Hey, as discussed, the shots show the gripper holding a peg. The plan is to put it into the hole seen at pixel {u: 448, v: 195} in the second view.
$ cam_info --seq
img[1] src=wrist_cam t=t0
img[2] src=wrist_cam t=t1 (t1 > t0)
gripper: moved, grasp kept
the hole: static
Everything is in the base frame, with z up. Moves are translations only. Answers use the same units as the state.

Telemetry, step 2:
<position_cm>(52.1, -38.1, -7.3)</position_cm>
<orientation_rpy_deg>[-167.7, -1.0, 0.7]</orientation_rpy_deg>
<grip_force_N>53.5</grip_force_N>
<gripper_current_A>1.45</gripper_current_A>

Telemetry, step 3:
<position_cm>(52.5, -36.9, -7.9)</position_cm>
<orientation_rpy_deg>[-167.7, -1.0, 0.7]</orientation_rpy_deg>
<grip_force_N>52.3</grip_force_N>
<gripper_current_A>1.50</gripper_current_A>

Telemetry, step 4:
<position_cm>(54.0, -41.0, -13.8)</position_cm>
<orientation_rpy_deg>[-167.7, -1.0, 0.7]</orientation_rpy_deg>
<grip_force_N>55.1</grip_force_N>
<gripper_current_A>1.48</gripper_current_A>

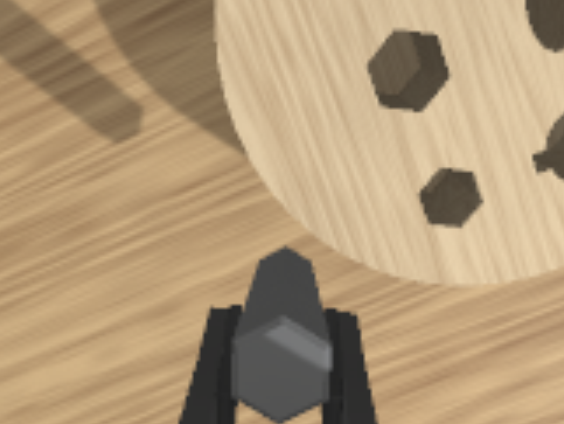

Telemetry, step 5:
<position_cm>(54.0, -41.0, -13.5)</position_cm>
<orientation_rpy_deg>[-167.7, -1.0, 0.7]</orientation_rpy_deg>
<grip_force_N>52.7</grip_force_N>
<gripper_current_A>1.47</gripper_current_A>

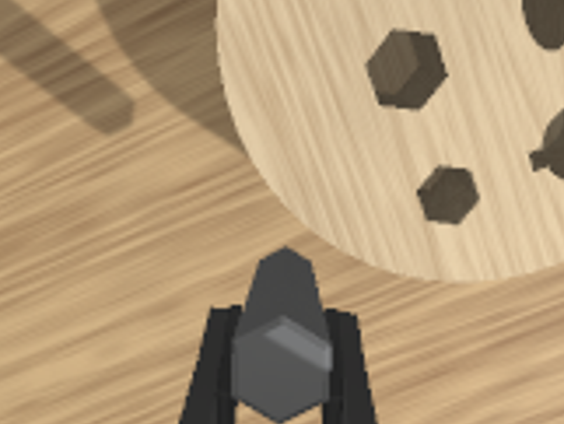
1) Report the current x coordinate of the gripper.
54.0 cm

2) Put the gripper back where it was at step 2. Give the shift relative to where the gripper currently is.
(-1.9, 2.9, 6.2)

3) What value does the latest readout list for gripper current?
1.47 A
